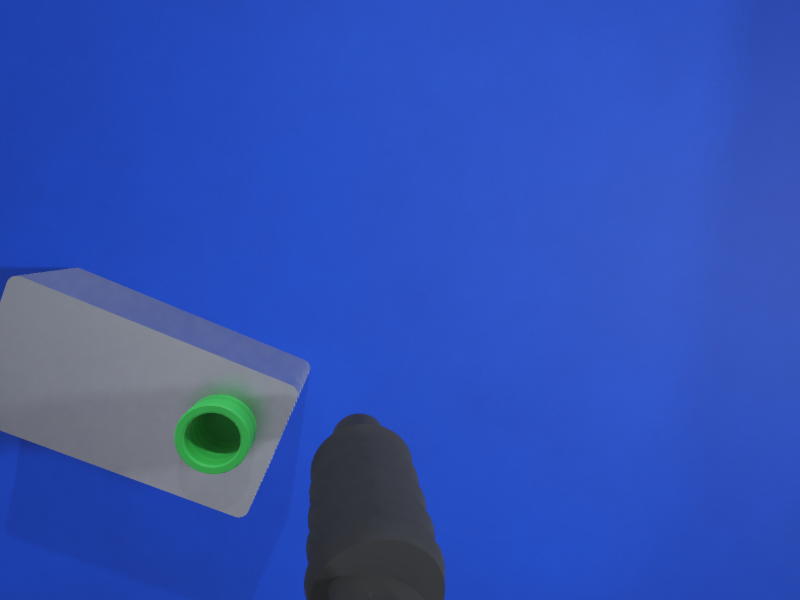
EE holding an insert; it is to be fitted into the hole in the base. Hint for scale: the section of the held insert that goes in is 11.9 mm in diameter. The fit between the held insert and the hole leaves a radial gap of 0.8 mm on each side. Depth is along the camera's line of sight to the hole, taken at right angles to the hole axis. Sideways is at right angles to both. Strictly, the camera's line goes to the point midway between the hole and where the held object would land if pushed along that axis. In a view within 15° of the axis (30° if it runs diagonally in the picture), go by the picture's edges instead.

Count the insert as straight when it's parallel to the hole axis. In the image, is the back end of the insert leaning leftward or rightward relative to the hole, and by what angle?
Rightward, 7°
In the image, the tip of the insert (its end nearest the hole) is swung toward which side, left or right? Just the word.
left
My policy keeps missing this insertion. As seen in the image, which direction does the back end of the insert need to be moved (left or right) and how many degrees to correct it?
Left, 7 degrees
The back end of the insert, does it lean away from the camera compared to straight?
Yes
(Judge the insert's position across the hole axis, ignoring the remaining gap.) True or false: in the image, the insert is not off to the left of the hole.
True
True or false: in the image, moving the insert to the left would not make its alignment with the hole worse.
True
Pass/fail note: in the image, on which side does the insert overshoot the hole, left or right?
Right
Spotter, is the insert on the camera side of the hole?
Yes
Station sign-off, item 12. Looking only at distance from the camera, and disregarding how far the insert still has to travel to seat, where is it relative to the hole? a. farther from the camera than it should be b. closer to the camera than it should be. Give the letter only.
b
